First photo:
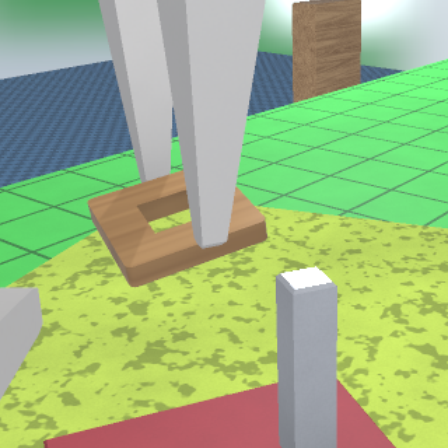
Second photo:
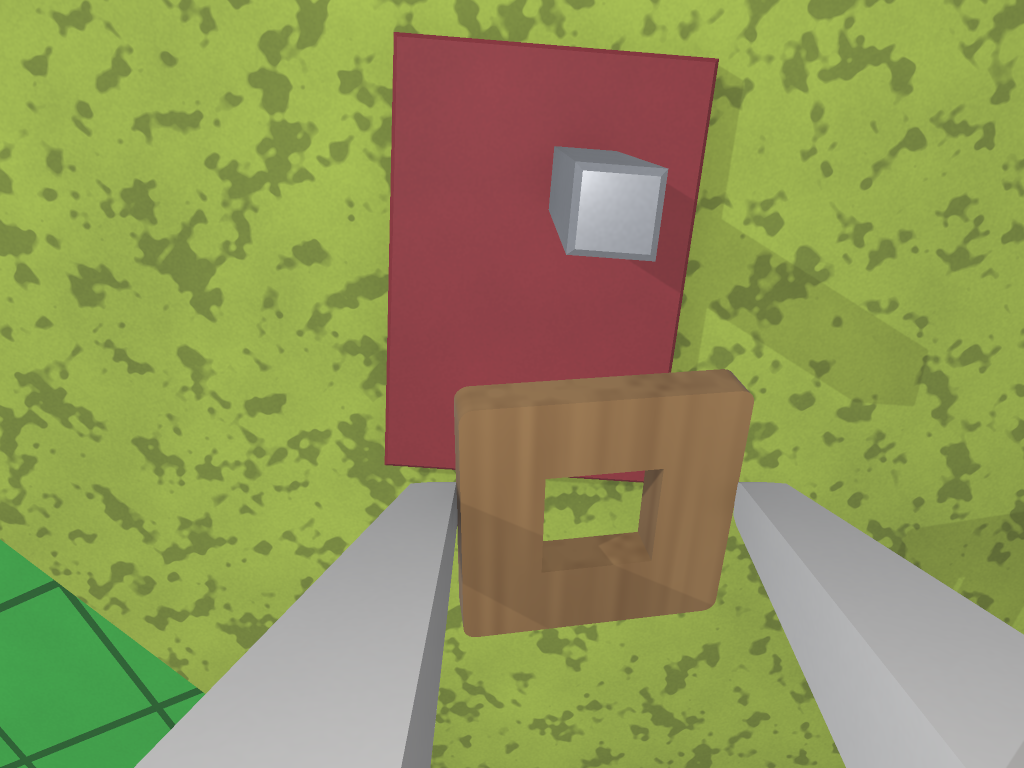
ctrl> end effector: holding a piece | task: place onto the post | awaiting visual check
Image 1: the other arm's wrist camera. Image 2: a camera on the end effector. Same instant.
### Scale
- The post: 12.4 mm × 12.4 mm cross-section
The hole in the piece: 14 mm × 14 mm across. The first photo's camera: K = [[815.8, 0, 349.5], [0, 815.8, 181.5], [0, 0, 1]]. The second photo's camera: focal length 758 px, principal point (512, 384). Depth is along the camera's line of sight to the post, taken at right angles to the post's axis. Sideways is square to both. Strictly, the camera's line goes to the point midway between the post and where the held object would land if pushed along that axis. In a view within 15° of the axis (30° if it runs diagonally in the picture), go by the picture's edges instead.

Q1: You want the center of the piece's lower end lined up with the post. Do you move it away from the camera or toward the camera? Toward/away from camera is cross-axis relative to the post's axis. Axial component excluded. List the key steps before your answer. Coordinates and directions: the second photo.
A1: The second photo: leading end at (589, 493), post at (617, 213)
The first photo: leading end at (177, 229), post at (306, 277)
Let g be the gap along the axis, d the offset away from the second photo's camera, and s the offset to the right in the second photo
s ≈ -16.5 mm
In the second photo it looks 20.9 mm out along the axis: 0.18 g + 0.88 d + 0.43 s = 20.9
In the first photo it looks 12.0 mm out along the axis: 0.91 g - 0.32 d - 0.28 s = 12.0
Solving: g = 18.0 mm, d = 28.1 mm
Final answer: Toward

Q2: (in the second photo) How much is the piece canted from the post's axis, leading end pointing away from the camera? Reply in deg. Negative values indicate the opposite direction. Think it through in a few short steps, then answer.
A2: Leading end at (589, 493)
10 mm back along its center line: (611, 546)
If it were straight, that would be at (597, 535)
The difference has a component of 16.4 px away from the camera
At about 7.74 px/mm, that's 16.4 / 7.74 = 2.1 mm
Its tail end leans asin(2.1 / 10) = 12° that way, so its leading end points toward the camera
Final answer: -12

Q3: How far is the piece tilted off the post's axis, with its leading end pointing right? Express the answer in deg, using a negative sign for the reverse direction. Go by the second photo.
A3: -5

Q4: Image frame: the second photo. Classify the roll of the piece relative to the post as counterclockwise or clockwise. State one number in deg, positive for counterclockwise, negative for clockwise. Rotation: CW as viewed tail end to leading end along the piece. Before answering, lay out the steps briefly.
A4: Across its leading end, its midline runs from (456, 505) to (715, 482)
Matched to the post, that would run from (456, 497) to (713, 490)
So it's rolled about 4° counterclockwise
Final answer: 4

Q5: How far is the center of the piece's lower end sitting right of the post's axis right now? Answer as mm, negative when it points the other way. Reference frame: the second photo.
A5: -16.5

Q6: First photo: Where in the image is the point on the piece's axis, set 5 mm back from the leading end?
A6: (174, 211)

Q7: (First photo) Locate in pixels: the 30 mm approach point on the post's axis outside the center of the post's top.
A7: (305, 168)

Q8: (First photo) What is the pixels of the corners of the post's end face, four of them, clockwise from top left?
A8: (280, 273), (316, 266), (332, 281), (295, 289)

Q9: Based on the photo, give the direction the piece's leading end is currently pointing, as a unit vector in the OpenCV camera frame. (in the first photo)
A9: [0.05, 0.85, 0.52]

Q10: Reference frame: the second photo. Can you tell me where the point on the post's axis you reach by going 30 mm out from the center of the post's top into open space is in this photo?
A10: (657, 251)

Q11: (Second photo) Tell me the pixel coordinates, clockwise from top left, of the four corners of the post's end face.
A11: (582, 170), (661, 176), (650, 254), (574, 249)

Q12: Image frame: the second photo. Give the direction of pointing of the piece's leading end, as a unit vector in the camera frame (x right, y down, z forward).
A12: [-0.16, -0.48, 0.86]

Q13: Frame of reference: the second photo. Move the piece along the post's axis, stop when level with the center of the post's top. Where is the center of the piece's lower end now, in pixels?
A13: (577, 435)

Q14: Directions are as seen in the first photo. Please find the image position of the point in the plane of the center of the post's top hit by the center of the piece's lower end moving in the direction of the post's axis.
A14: (182, 297)

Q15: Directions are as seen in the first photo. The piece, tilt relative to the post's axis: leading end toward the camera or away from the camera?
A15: Away

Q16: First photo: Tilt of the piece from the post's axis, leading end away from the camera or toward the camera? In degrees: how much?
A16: Away, 12 degrees
